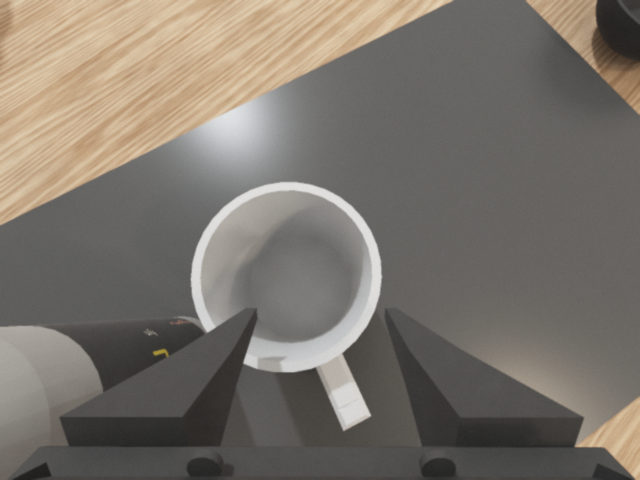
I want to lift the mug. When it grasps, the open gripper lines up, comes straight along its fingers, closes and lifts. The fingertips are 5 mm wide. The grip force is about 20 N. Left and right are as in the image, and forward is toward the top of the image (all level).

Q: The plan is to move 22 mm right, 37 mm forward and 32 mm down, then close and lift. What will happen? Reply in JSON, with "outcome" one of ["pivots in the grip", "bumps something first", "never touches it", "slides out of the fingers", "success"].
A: {"outcome": "success"}

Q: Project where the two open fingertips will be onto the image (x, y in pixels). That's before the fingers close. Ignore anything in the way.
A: (319, 234) and (410, 234)

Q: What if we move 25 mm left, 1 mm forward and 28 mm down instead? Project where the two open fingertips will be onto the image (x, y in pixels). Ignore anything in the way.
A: (215, 309) and (315, 309)

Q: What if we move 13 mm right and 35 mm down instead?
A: (301, 311) and (396, 311)

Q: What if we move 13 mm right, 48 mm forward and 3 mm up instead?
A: (296, 183) and (414, 183)

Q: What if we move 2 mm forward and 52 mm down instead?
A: (278, 307) and (363, 307)
